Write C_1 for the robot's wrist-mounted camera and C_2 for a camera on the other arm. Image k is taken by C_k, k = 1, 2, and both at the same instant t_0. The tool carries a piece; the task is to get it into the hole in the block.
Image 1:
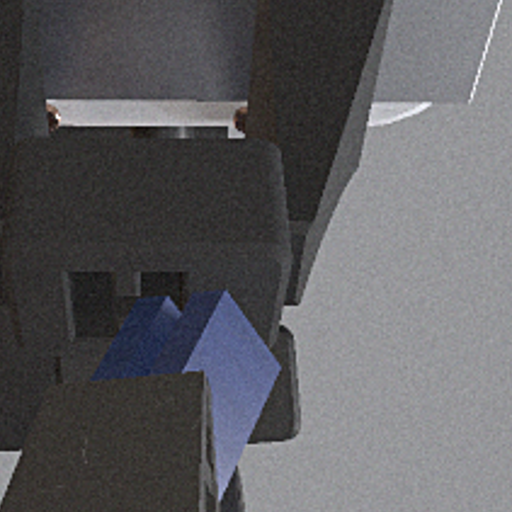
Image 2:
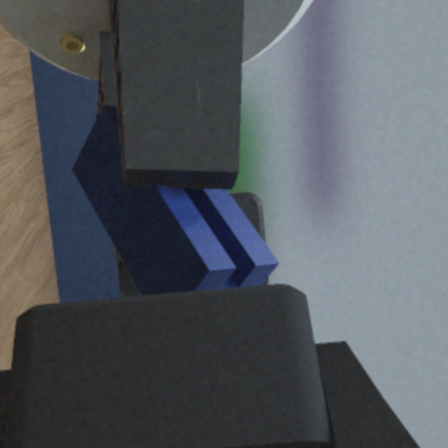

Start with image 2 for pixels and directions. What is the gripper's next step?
Tilt the piece's rear end 25.0° to the right, pivoting on its tip. Roll it 36.1° clockwise, as seen from its rear end. Move the piece 9.3 mm to the left and 2.4 mm nearer to the camera. Then slide it straight in.

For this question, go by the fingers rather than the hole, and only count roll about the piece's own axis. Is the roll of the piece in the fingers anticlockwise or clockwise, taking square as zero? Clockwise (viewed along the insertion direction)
anticlockwise
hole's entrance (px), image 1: (126, 309)
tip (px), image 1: (209, 332)
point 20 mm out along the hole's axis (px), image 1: (124, 466)
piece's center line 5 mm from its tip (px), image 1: (190, 367)
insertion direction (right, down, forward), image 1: [-0.02, -0.83, 0.56]
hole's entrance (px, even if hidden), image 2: (149, 332)
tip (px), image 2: (222, 298)
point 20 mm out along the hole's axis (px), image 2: (146, 198)
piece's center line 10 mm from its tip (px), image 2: (185, 240)
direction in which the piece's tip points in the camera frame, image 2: [0.48, 0.71, -0.51]
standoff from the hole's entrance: 5.2 mm
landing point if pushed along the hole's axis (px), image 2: (225, 336)
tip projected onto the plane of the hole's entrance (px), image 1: (207, 294)

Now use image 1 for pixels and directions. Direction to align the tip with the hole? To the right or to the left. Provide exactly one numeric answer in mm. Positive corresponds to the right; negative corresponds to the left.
-9.2

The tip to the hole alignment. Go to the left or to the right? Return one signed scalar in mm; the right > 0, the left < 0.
-9.2
